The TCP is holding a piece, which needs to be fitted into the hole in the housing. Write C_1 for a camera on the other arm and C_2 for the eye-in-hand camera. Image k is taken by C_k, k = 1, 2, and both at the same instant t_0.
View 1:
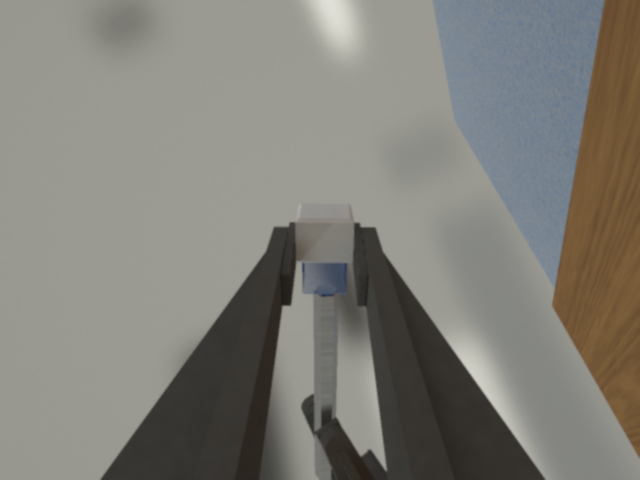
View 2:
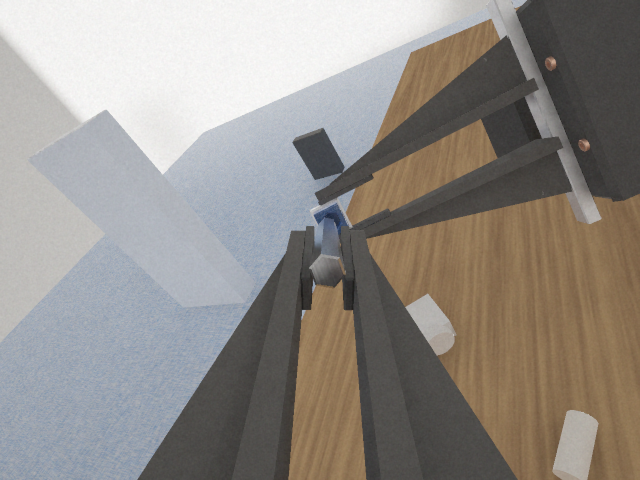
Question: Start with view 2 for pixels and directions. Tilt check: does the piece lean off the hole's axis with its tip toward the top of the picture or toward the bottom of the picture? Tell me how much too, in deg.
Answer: 0°

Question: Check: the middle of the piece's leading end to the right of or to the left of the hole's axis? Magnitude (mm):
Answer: left, 1.7 mm

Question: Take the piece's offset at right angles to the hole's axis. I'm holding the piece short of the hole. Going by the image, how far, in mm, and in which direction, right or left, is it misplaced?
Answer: 1.7 mm, left

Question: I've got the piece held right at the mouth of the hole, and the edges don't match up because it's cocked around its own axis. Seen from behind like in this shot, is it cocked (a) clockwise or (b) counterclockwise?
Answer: a

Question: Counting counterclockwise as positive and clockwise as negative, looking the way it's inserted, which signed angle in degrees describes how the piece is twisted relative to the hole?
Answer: -7°

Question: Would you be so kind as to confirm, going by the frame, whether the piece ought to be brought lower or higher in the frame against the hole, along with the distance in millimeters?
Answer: Higher, 1.5 mm

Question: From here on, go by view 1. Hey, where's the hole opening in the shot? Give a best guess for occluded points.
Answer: (324, 285)

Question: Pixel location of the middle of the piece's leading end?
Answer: (326, 289)

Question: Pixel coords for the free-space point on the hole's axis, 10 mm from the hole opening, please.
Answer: (324, 312)

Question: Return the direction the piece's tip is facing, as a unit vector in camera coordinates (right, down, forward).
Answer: [0.00, -0.92, -0.40]

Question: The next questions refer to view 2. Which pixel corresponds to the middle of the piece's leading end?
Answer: (327, 226)

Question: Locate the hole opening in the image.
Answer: (331, 222)

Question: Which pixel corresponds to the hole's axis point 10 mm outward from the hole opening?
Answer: (331, 224)

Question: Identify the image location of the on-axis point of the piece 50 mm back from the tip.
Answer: (327, 245)

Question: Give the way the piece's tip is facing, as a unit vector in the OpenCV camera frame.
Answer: [0.02, -0.15, 0.99]

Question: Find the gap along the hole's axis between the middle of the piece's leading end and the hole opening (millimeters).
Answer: 2.9 mm

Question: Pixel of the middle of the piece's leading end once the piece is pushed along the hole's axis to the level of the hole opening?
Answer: (327, 225)

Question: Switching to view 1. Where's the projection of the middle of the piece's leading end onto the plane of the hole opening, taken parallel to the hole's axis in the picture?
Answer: (326, 281)

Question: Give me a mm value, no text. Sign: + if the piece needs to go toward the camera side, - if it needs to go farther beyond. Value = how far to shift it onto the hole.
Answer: 2.2
